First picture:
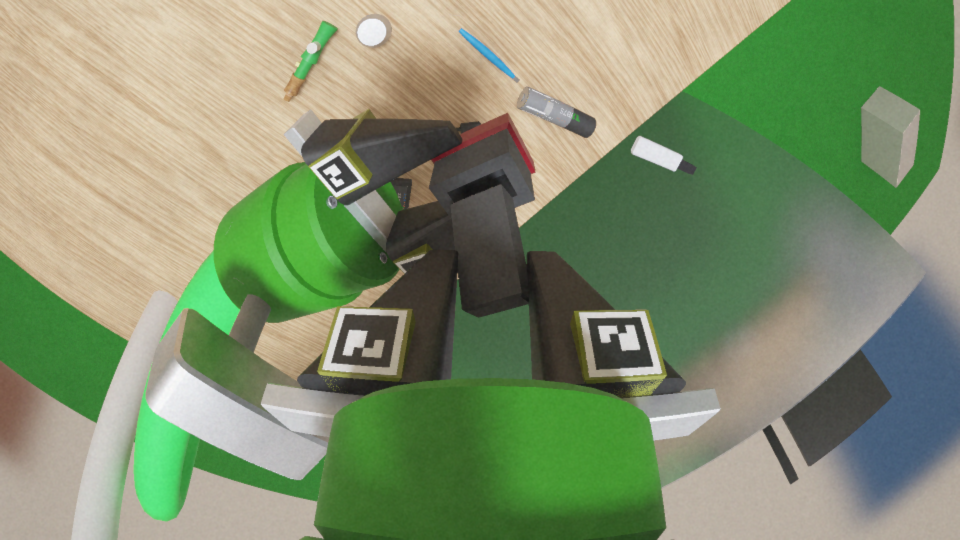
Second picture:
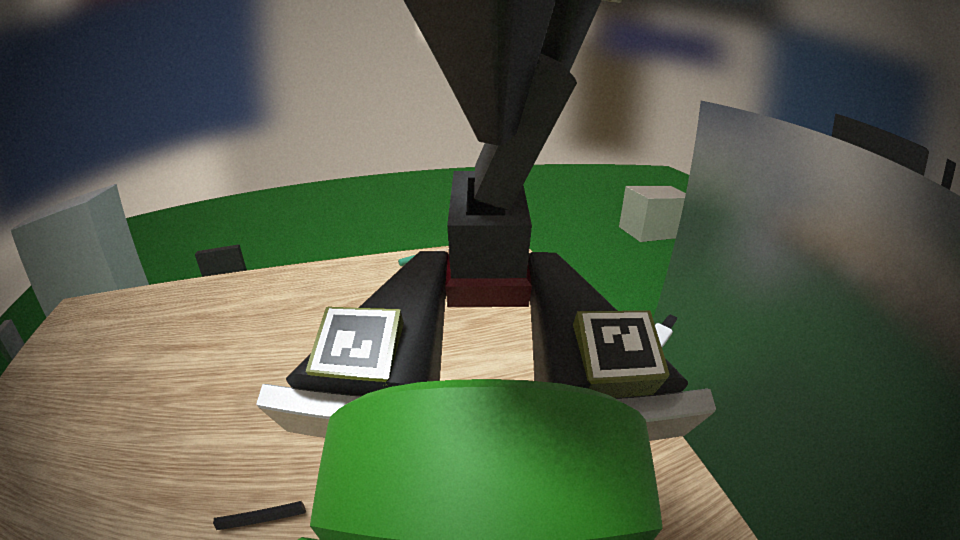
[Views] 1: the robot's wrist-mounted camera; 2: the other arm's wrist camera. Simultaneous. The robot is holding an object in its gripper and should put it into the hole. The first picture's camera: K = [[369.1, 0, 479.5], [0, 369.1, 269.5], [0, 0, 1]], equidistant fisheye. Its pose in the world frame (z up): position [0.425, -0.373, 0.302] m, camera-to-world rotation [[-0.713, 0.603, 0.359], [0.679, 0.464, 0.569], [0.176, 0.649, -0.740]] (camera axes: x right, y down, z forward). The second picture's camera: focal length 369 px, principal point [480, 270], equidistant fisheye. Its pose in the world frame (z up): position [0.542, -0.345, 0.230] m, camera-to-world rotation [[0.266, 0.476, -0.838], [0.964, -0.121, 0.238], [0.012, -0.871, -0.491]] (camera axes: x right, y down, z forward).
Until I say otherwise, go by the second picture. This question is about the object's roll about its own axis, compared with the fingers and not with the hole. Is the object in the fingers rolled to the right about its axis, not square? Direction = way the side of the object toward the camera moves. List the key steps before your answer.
Across its tip, its midline runs from [476, 183] to [503, 192]
Square in the fingers, that would run from [477, 180] to [502, 195]
So it's rolled about 26° to the right
So: yes

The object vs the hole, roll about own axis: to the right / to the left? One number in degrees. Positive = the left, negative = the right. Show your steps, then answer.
Across its tip, its midline runs from [476, 183] to [503, 192]
Matched to the hole, that would run from [476, 183] to [503, 192]
So it's rolled about 0°
So: 0

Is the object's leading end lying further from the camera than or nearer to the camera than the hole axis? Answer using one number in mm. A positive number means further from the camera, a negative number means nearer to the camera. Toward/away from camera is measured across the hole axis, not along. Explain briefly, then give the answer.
The second picture: tip at [490, 188], hole at [488, 194]
The first picture: tip at [481, 199], hole at [482, 193]
Let g be the gap along the axis, d the offset away from the second picture's camera, and s the offset to the right in the second picture
s ≈ 0.5 mm
In the second picture it looks 1.7 mm out along the axis: 0.86 g + 0.51 d = 1.7
In the first picture it looks -0.2 mm across the axis (right is positive): 0.89 d + 0.46 s = -0.2
Solving: g = 2.3 mm, d = -0.5 mm
So: -0.5

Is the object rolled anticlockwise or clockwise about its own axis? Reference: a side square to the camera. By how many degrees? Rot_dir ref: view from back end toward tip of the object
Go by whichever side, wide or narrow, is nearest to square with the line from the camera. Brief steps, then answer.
Across its tip, its midline runs from [476, 183] to [503, 192]
Square to the camera, that would run from [476, 181] to [503, 194]
So it's rolled about 14° anticlockwise
So: anticlockwise, 14°

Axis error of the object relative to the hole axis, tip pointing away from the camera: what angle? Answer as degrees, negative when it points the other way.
1

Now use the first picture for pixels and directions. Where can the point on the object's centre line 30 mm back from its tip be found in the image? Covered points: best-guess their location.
[495, 287]

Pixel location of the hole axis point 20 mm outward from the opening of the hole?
[481, 234]

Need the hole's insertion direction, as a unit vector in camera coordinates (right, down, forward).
[0.02, -0.73, 0.69]

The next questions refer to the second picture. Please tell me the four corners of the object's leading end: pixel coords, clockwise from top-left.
[476, 169], [502, 177], [505, 209], [476, 200]

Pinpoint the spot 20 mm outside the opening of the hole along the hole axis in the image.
[489, 123]

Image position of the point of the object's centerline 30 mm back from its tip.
[539, 85]

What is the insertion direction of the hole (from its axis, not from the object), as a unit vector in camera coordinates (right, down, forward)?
[0.00, 0.74, 0.67]

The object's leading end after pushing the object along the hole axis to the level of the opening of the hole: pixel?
[490, 195]

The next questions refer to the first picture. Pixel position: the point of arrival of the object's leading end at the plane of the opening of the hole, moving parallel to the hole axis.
[481, 195]
